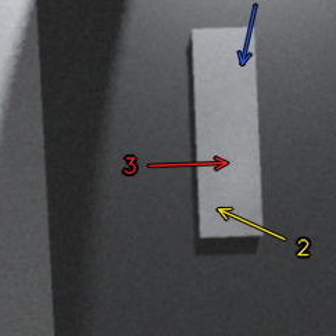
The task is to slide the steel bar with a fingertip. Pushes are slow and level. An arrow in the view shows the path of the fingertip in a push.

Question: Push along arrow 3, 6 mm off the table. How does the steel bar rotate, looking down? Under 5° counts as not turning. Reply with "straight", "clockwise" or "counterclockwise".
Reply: counterclockwise
